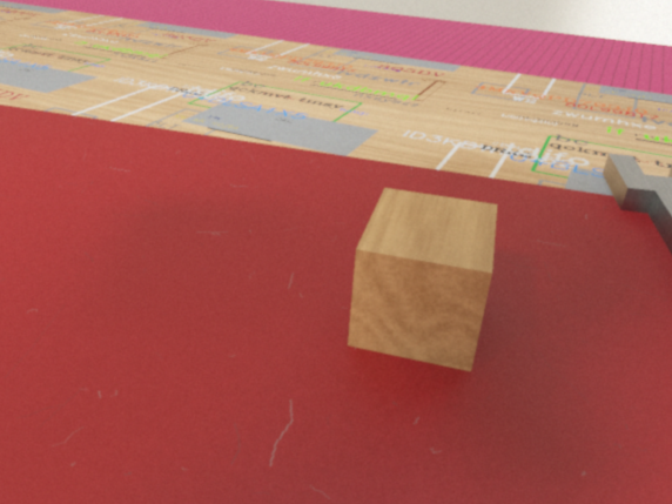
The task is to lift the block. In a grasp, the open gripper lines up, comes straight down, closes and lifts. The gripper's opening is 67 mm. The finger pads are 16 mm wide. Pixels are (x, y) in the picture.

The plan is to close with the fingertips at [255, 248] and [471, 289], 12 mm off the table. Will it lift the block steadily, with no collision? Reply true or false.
false
